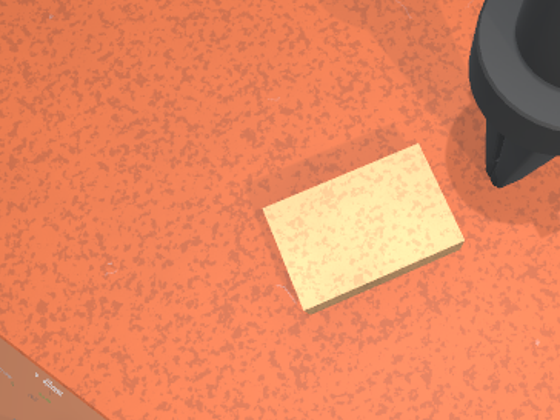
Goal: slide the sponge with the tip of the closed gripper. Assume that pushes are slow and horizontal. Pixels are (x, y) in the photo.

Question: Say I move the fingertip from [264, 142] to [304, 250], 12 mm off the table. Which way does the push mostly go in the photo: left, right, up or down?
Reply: down

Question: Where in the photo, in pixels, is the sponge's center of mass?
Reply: [364, 229]

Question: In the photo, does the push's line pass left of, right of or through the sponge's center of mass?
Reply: Left of it

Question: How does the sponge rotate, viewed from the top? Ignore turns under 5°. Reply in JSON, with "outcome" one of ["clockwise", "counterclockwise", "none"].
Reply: {"outcome": "counterclockwise"}
